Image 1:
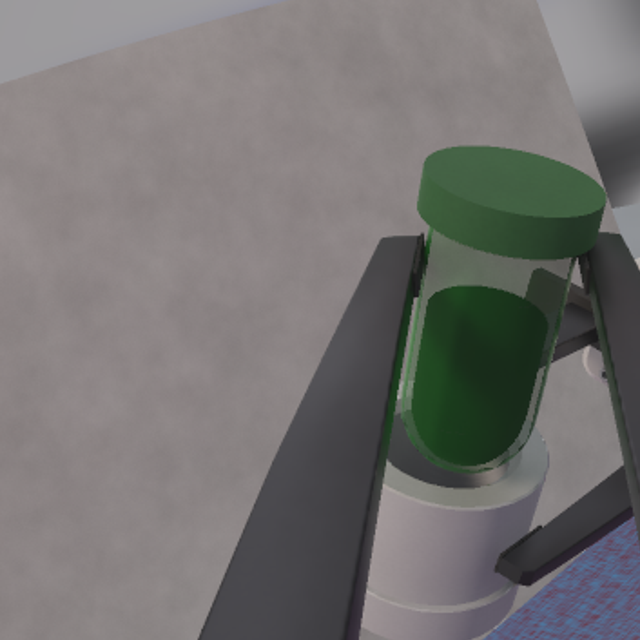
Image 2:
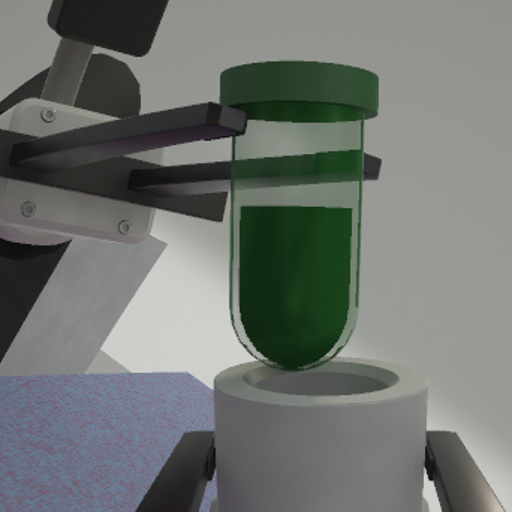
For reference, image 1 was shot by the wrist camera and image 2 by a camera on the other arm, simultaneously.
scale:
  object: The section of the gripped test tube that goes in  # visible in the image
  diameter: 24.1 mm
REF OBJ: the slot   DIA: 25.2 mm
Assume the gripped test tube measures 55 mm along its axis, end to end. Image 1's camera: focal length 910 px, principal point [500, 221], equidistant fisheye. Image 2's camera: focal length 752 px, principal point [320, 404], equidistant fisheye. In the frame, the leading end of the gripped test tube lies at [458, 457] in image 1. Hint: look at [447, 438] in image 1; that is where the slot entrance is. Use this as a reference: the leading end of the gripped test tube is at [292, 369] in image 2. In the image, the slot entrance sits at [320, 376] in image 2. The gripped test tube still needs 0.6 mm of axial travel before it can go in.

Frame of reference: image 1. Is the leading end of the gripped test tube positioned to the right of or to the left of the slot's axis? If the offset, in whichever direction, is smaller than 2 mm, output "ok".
right
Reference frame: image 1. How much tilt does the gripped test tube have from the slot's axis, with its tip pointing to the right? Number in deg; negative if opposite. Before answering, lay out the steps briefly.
Tip at [458, 457]
50 mm back along its center line: [509, 206]
If it were straight, that would be at [517, 208]
The difference has a component of 7.8 px to the left
At about 6.36 px/mm, that's 7.8 / 6.36 = 1.2 mm
Its rear end leans asin(1.2 / 50) = 1° that way, so its tip points to the right
Final answer: +1
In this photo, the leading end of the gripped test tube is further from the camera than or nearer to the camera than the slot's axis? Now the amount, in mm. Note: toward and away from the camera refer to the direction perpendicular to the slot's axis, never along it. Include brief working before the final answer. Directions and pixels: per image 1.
Image 1: tip at [458, 457], slot at [447, 438]
Image 2: tip at [292, 369], slot at [320, 376]
Let g be the gap along the axis, d the offset away from image 1's camera, and s the offset to the right in image 1
s ≈ 2.8 mm
In image 1 it looks -3.0 mm out along the axis: 0.81 g + 0.59 d - 0.01 s = -3.0
In image 2 it looks 1.4 mm out along the axis: 0.98 g - 0.19 d - 0.11 s = 1.4
Solving: g = 0.6 mm, d = -5.9 mm
Final answer: 5.9 mm nearer
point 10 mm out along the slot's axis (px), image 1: [457, 395]
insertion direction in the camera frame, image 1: [-0.21, 0.90, 0.38]
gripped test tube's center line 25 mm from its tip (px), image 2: [295, 236]
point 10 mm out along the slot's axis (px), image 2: [321, 322]
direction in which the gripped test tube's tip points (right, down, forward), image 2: [-0.03, 0.97, 0.24]
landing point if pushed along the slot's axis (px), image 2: [292, 372]
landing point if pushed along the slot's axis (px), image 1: [458, 460]
